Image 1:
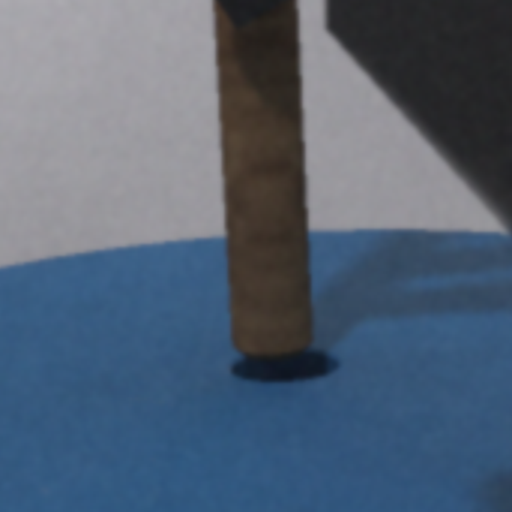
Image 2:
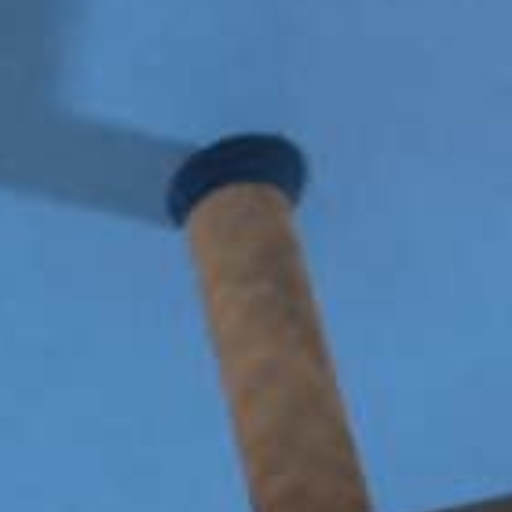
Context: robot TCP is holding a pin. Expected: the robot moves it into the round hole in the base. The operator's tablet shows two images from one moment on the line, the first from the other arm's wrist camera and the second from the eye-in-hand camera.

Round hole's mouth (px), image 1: (285, 364)

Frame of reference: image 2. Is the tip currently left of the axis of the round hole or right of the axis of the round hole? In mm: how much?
0.8 mm left
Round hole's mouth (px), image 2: (237, 189)
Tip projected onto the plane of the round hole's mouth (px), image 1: (273, 363)
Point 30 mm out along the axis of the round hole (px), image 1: (274, 107)
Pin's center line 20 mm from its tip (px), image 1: (264, 182)
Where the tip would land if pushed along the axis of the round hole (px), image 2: (230, 200)
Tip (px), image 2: (233, 211)
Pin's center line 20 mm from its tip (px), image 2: (279, 387)
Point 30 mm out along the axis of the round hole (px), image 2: (309, 458)

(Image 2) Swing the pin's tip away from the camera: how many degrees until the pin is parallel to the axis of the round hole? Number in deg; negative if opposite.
0
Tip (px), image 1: (273, 352)

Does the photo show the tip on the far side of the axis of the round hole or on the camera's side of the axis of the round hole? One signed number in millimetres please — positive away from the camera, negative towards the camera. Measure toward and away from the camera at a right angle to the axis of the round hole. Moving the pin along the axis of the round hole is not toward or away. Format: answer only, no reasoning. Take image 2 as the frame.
1.1
